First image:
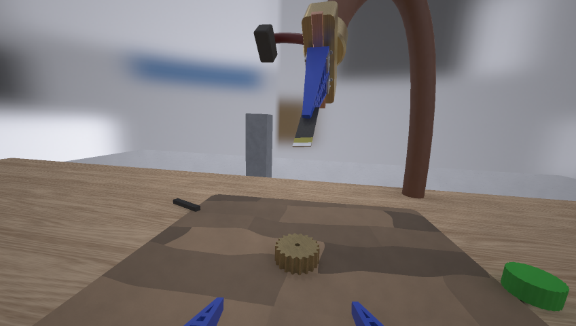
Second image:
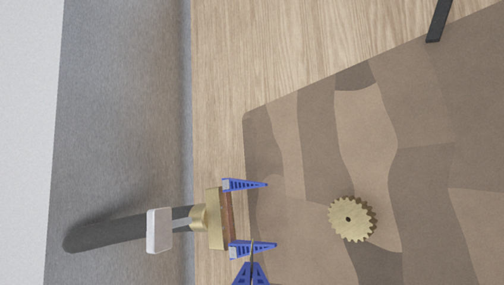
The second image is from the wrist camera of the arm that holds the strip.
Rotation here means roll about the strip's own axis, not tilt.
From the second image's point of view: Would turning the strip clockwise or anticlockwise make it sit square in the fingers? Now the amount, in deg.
anticlockwise, 7.1°
